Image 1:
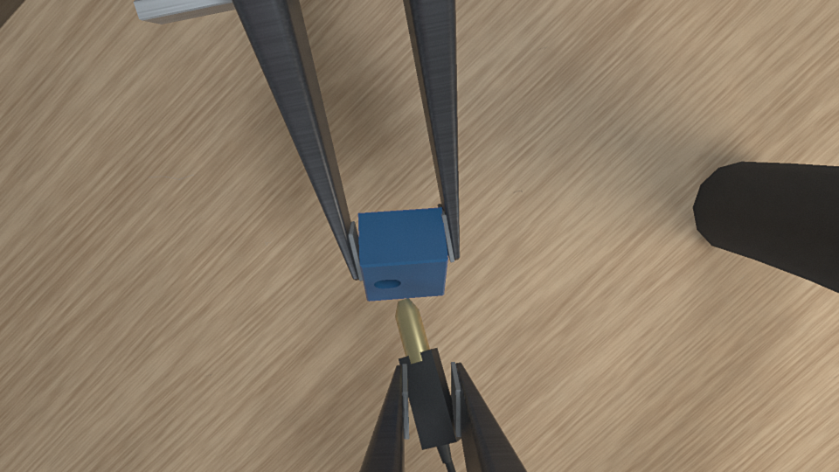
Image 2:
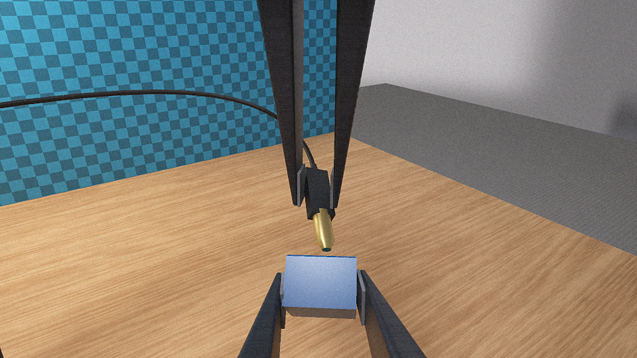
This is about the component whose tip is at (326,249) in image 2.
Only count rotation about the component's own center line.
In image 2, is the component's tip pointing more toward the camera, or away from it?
Toward
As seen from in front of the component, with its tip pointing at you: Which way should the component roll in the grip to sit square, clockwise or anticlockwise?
Anticlockwise
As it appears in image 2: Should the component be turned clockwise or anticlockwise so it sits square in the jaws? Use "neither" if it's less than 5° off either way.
Anticlockwise
